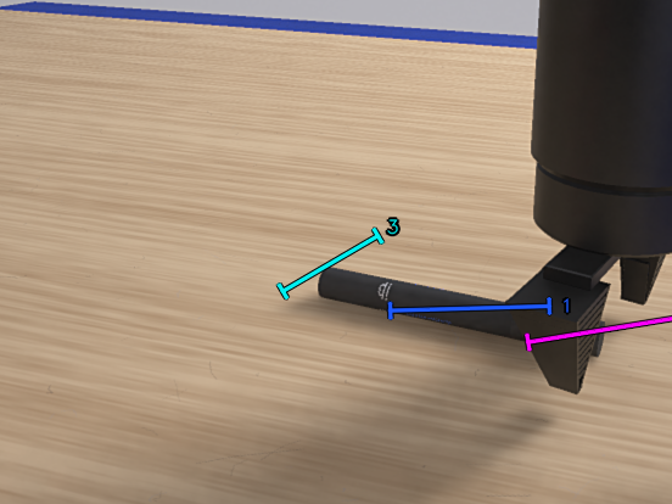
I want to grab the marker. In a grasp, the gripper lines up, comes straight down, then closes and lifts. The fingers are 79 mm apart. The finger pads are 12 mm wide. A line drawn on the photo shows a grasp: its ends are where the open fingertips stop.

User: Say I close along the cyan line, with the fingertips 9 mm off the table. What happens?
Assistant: The fingers miss it, and close on air.
